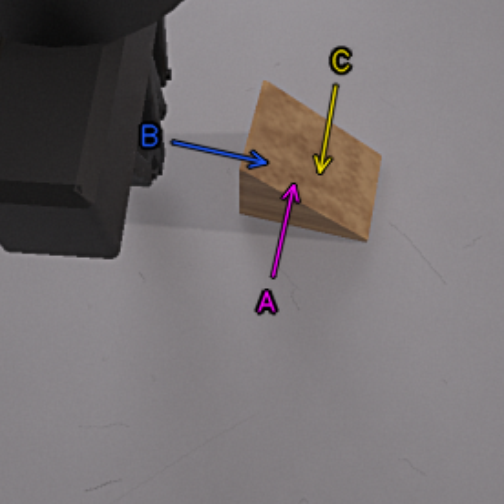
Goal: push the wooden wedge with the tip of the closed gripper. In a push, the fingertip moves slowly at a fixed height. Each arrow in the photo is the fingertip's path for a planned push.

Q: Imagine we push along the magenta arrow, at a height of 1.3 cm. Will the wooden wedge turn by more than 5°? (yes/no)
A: no

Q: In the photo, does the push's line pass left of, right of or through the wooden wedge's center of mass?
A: Through it

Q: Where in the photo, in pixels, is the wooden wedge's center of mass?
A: [296, 166]

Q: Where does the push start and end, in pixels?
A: From [273, 276] to [293, 185]
